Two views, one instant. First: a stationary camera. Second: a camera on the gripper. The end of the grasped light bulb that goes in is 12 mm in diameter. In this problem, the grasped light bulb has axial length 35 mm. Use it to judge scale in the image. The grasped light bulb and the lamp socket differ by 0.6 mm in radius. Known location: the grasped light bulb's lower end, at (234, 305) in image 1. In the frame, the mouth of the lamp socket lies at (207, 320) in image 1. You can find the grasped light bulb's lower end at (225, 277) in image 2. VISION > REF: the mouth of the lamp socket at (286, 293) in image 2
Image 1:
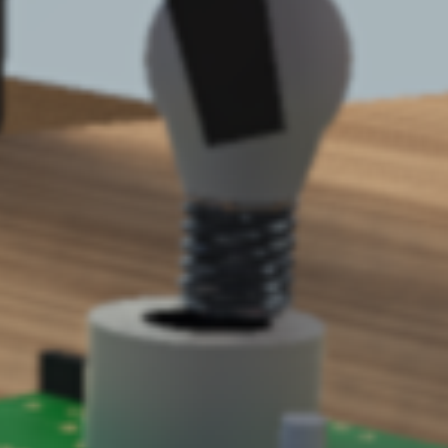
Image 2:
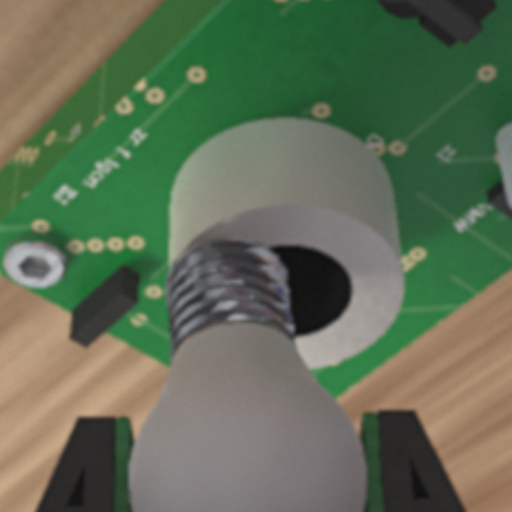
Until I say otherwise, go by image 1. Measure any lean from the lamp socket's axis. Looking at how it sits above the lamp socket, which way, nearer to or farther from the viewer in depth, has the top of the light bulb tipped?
Toward the viewer
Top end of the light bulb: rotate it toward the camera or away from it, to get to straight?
Away
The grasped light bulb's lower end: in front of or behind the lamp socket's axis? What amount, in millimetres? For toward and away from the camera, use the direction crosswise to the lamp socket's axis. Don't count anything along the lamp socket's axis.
behind, 6.2 mm
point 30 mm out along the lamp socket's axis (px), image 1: (223, 17)
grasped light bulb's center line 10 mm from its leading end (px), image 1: (240, 208)
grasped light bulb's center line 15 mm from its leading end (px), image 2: (238, 392)
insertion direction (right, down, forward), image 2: [-0.02, -0.72, 0.69]
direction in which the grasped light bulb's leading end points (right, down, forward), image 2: [-0.09, -0.72, 0.69]
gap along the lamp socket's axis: 0.5 mm
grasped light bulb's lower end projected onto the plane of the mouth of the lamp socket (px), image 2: (225, 273)
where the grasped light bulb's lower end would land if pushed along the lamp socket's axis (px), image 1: (234, 310)
